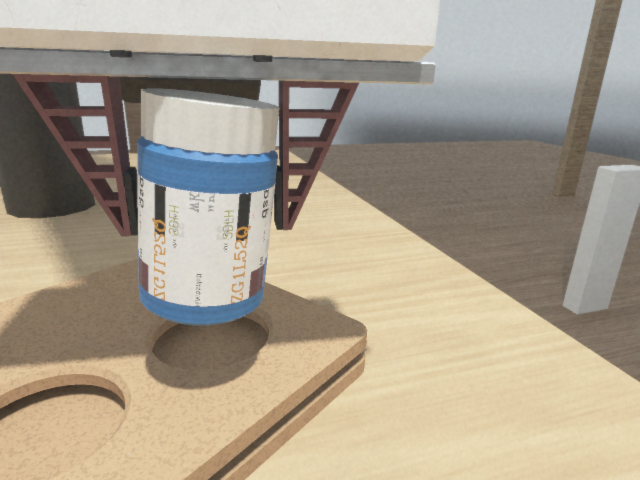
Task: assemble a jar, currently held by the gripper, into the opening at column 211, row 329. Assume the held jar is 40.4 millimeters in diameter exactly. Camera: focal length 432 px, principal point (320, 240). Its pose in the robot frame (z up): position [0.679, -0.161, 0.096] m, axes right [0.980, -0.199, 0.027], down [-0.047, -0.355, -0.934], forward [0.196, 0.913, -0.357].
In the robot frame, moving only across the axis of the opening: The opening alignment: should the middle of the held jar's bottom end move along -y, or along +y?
+y

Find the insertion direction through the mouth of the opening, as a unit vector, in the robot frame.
[0.00, 0.00, -1.00]

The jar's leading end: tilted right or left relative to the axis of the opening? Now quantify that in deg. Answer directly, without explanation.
6 deg left

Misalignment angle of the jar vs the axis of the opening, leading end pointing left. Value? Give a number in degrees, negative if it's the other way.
6

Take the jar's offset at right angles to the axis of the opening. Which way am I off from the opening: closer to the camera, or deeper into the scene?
Closer to the camera.

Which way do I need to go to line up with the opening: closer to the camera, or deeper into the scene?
Deeper into the scene.

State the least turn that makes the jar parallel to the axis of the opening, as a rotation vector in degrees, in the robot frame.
[-1, -6, 0]

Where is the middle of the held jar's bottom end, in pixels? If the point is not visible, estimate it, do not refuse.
(203, 296)

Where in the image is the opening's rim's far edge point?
(208, 302)

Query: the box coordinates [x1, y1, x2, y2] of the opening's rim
[150, 301, 268, 365]

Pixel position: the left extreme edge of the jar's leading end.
(145, 296)

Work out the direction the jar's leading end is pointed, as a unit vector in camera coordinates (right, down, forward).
[-0.14, 0.93, 0.35]

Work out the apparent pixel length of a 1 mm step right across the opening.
2.5

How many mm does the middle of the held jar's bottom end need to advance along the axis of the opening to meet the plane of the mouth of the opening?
28 mm

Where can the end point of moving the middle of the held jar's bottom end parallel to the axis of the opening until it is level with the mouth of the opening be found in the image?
(208, 365)

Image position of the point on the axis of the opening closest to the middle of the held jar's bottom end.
(206, 267)

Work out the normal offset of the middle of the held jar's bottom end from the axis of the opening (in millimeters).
23
